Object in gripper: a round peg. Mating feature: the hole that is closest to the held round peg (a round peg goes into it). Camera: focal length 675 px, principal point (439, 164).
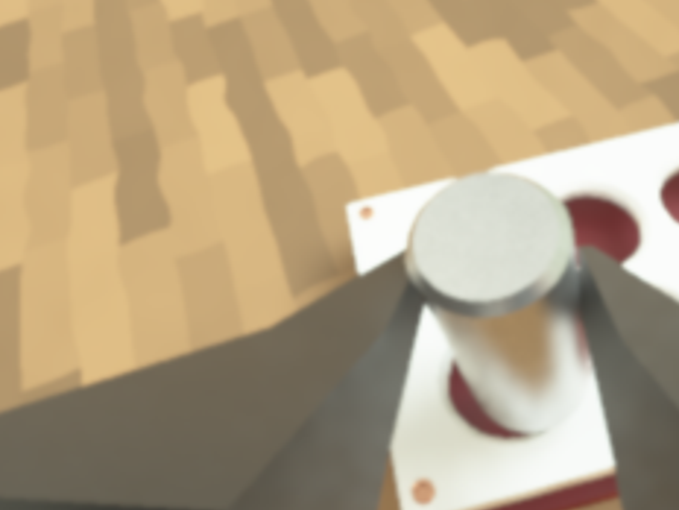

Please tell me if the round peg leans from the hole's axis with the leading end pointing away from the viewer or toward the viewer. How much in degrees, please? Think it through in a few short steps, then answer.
Leading end at (530, 372)
50 mm back along its center line: (498, 275)
If it were straight, that would be at (529, 255)
The difference has a component of 17.9 px toward the viewer
At about 4.47 px/mm, that's 17.9 / 4.47 = 4.0 mm
Its top leans asin(4.0 / 50) = 5° that way, so its leading end points away from the viewer
Final answer: 5° away
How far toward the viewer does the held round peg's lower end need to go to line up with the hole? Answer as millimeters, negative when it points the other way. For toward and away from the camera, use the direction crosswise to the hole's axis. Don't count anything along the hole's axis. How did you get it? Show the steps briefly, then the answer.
Leading end at (530, 372), hole at (505, 375)
Gap along the axis ≈ 5.3 mm
Pushed straight in, it lands at (530, 382)
Its miss has a component of 6.9 px toward the viewer
Scale that way ≈ 3.8 px/mm
Offset = 6.9 / 3.8 = 1.8 mm
Final answer: -1.8
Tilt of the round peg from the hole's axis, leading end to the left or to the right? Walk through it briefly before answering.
Leading end at (530, 372)
50 mm back along its center line: (498, 275)
If it were straight, that would be at (529, 255)
The difference has a component of 32.3 px to the left
At about 5.34 px/mm, that's 32.3 / 5.34 = 6.0 mm
Its top leans asin(6.0 / 50) = 7° that way, so its leading end points to the right
Final answer: right
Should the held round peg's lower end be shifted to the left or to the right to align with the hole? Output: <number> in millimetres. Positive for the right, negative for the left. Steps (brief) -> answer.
Leading end at (530, 372), hole at (505, 375)
Gap along the axis ≈ 5.3 mm
Pushed straight in, it lands at (530, 382)
Its miss has a component of 25.2 px to the right
Scale that way ≈ 4.01 px/mm
Offset = 25.2 / 4.01 = 6.3 mm
Final answer: -6.3
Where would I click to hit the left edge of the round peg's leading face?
(479, 375)
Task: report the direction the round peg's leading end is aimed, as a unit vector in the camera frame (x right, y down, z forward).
[0.22, 0.60, 0.77]
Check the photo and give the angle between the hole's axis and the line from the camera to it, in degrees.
25
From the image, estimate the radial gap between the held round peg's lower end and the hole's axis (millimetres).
6.5
